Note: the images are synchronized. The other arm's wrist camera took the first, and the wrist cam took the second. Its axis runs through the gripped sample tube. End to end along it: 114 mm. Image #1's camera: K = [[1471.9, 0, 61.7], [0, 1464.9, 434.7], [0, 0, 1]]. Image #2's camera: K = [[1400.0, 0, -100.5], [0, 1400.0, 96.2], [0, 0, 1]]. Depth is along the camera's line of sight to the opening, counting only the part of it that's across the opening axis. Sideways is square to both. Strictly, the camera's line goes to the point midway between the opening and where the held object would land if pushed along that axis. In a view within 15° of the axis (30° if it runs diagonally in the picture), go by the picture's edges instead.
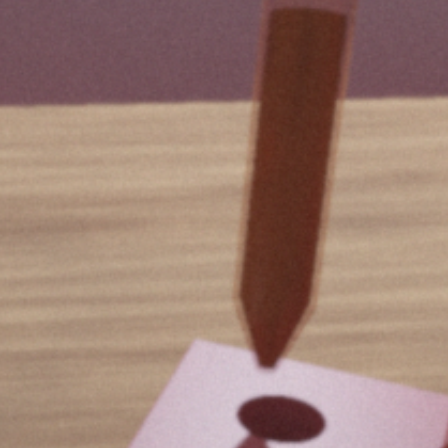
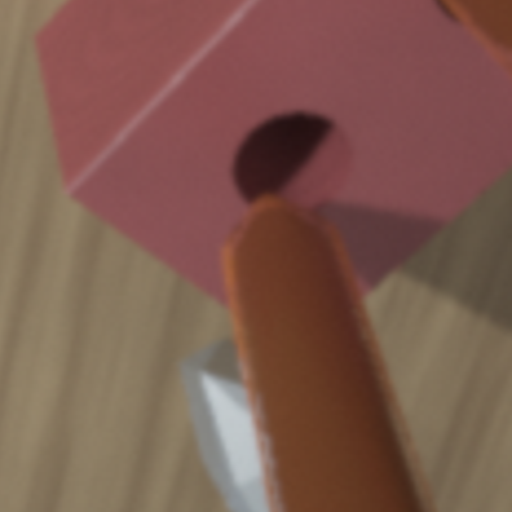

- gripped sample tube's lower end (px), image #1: [266, 369]
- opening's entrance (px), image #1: [281, 418]
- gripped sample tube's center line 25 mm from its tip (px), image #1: [281, 239]
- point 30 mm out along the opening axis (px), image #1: [304, 272]
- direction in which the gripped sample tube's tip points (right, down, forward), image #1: [-0.04, 0.88, 0.47]
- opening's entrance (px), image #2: [292, 165]
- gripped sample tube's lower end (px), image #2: [269, 206]
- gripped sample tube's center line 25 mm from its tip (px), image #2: [297, 310]
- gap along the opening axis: 8 mm
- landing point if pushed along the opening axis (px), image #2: [256, 177]
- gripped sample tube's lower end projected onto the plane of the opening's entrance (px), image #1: [260, 406]
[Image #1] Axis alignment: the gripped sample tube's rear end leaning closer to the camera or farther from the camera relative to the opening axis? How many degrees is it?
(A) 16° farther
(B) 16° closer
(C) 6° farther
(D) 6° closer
C
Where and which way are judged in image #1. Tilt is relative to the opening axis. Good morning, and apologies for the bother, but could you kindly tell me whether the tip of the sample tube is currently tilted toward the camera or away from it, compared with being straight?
Toward
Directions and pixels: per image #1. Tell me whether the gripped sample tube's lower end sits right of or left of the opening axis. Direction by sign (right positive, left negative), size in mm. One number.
-4
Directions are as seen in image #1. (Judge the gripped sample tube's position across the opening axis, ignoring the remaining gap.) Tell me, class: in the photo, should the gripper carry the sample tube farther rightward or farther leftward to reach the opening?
It should carry it farther rightward.
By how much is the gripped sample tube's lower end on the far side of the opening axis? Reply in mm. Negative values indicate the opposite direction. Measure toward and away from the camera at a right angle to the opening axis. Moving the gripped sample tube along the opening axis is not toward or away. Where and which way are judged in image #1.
3
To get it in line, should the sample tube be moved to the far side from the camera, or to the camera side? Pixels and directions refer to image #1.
To the camera side, 3 mm.
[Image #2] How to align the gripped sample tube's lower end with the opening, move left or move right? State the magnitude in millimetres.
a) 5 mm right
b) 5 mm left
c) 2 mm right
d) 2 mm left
a
